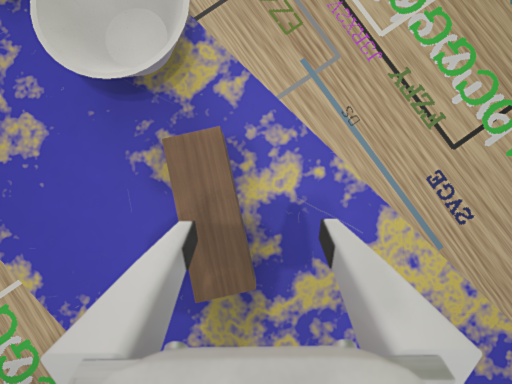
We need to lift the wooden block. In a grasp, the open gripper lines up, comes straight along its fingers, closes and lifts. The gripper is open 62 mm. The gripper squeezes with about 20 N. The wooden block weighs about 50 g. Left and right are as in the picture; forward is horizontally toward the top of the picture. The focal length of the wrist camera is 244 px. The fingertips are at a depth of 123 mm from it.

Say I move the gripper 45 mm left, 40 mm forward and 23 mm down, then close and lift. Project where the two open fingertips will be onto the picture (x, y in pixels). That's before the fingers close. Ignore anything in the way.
(133, 160) and (234, 159)

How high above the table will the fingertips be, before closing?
27 mm

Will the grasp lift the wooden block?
No
